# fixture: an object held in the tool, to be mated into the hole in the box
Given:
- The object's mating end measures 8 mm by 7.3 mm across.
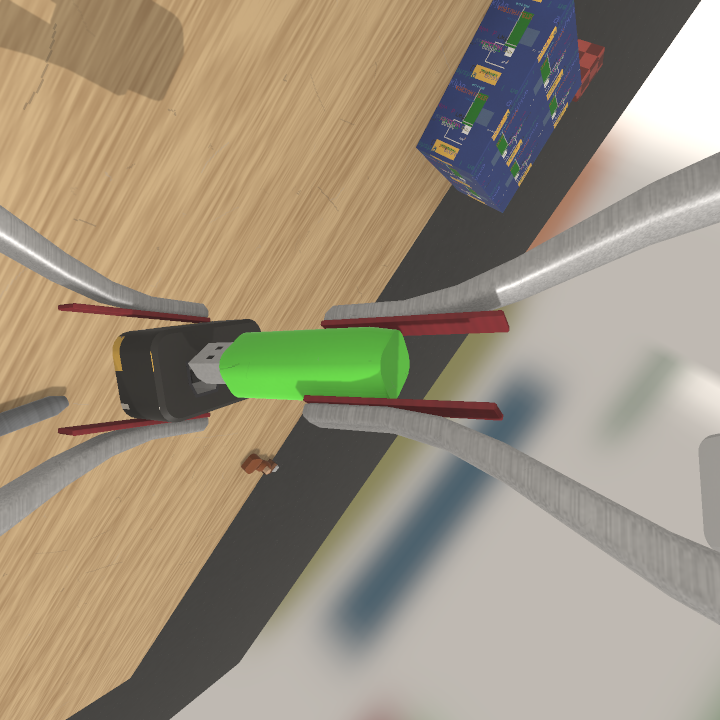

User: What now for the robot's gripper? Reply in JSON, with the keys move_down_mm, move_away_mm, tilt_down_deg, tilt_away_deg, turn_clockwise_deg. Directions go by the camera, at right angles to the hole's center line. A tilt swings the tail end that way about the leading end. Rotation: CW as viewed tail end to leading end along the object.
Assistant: {"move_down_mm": 2.9, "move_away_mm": 2.7, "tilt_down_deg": 1, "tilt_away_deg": -2, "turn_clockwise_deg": 29}
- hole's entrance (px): [204, 376]
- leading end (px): [205, 364]
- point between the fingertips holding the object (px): [319, 365]
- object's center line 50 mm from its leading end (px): [392, 364]
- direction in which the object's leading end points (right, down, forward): [-0.88, 0.01, 0.48]
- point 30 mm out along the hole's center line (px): [298, 379]
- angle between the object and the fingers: 0 deg
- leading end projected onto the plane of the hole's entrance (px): [196, 364]
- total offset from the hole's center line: 4 mm
